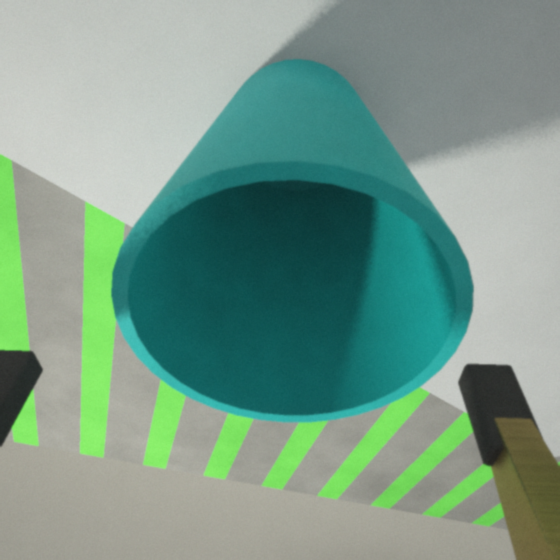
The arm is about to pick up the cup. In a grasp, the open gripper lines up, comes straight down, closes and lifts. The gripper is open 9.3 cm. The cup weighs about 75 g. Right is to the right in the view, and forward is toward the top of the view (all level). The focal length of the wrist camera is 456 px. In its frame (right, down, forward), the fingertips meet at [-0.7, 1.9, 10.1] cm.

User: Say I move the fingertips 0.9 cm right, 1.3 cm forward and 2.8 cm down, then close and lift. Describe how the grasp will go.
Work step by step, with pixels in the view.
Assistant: Open fingertips: [107, 241] and [483, 249]
Their height above the table: 8.5 cm
Way in: clear.
The fingers overlap it by 2.1 cm from their tips.
Width at the pads: 7.6 cm
Once gripped, the pads press on it about 5° from head-on.
Weight: about 75 g
Center of mass: [293, 197], 0.7 cm horizontally from the middle of where it's gripped
The pads can hold that.
Answer: It's held firmly, and lifts cleanly.

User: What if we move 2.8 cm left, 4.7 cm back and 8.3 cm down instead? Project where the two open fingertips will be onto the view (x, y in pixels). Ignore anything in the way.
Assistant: [99, 278] and [315, 283]

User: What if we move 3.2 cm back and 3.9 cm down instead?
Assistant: [124, 332] and [404, 339]

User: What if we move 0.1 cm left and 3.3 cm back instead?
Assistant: [79, 438] and [426, 451]
